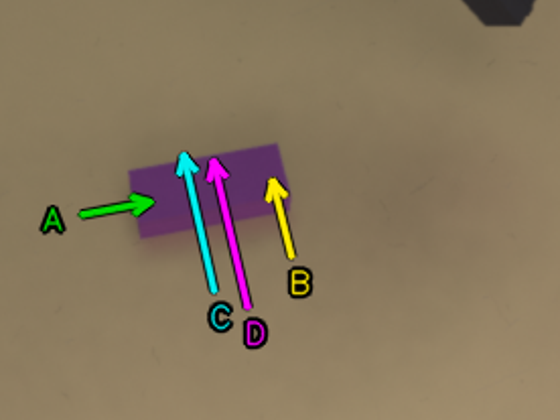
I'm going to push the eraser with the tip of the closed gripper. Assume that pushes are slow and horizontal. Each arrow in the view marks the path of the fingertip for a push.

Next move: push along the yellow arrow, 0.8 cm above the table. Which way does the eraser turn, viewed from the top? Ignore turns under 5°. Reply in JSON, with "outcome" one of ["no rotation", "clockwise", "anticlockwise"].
{"outcome": "anticlockwise"}
